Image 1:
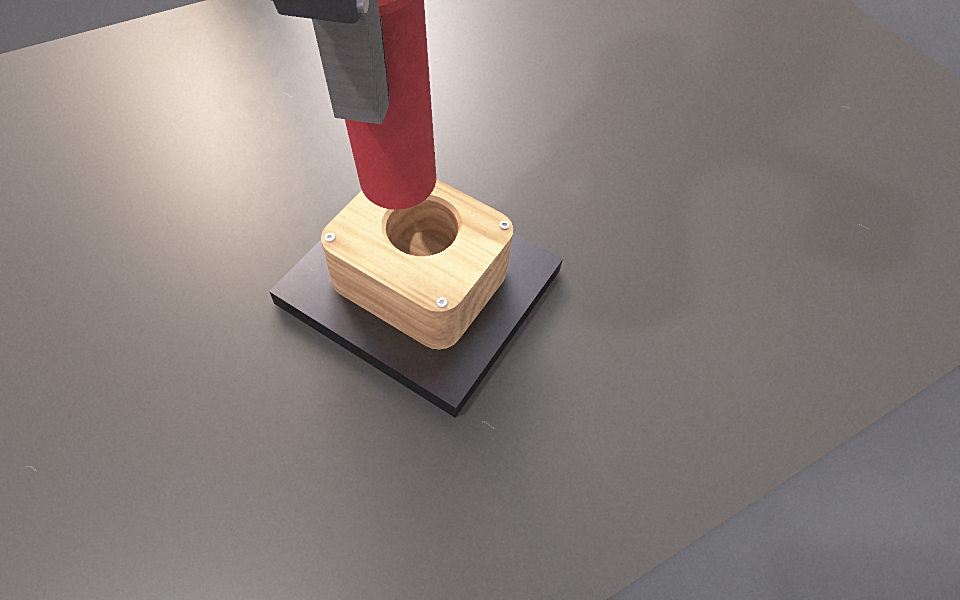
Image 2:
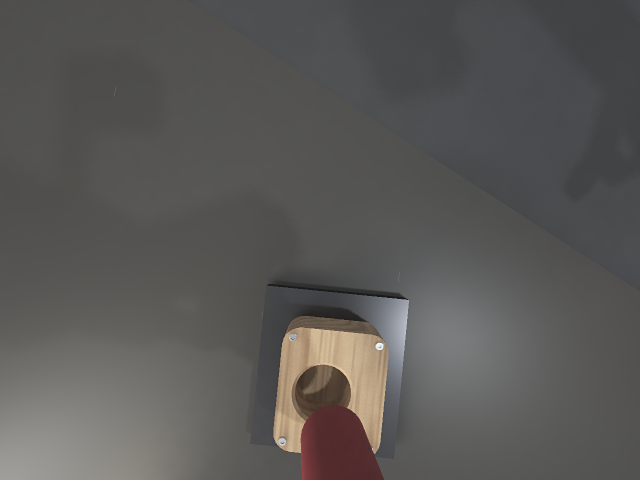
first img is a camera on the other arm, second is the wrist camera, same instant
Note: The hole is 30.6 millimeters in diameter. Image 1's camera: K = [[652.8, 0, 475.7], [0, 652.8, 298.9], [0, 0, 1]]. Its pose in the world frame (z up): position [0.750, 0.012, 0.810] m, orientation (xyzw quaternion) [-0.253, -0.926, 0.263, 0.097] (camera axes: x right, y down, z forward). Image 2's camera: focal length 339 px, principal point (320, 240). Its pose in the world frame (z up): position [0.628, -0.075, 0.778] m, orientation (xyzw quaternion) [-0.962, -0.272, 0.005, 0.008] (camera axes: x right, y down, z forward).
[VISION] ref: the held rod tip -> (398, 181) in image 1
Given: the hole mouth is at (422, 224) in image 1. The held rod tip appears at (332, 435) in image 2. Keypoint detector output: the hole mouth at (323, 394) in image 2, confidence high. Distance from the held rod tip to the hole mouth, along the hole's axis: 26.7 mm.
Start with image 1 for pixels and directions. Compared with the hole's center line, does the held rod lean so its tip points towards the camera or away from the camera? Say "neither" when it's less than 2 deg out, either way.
away
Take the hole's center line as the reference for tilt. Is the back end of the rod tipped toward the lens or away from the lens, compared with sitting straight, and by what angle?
Toward the lens, 4°
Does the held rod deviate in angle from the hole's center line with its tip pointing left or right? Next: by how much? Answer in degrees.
right, 3 deg
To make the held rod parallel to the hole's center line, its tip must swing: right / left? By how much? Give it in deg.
left, 3 deg
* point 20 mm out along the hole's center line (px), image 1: (420, 192)
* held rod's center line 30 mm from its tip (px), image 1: (390, 126)
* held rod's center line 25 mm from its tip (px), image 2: (340, 471)
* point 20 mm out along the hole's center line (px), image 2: (323, 412)
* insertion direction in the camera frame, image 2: [0.01, 0.02, 1.00]
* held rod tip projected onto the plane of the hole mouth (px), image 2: (330, 407)
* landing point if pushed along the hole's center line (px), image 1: (401, 224)
